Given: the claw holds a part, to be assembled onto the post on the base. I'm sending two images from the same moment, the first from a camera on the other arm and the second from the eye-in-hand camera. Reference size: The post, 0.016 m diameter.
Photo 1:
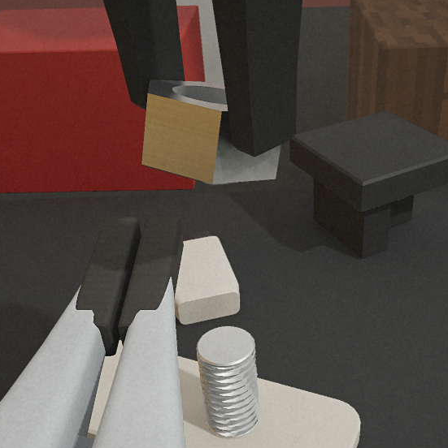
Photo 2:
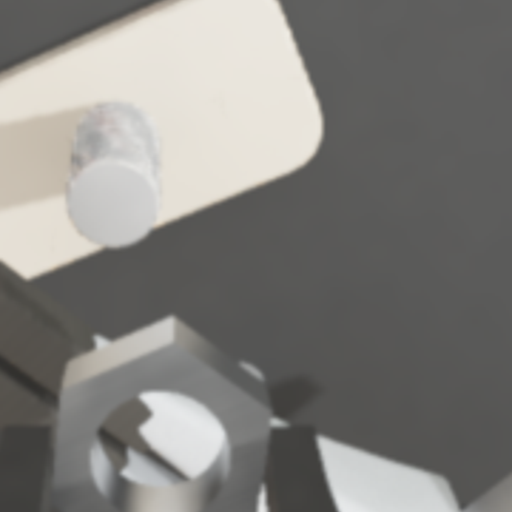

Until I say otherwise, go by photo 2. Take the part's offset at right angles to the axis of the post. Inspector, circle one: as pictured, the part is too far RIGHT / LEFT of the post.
Right
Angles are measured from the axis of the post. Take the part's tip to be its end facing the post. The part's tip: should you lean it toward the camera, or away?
toward
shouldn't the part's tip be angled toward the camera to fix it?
yes
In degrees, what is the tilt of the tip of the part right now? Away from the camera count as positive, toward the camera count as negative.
+15°
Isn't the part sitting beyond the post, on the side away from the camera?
Yes
